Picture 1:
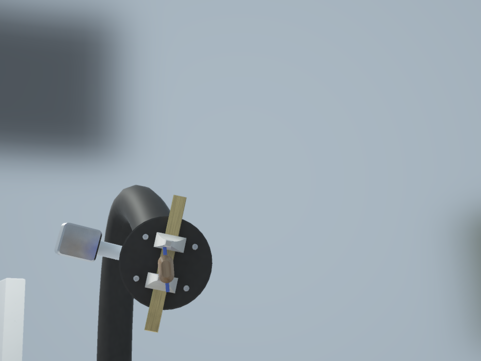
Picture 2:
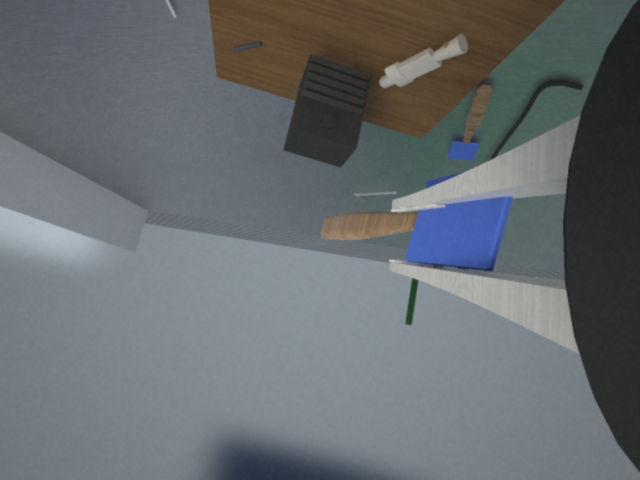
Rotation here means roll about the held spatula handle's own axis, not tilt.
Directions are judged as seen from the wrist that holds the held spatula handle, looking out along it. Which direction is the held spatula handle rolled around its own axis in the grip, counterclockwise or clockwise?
Clockwise
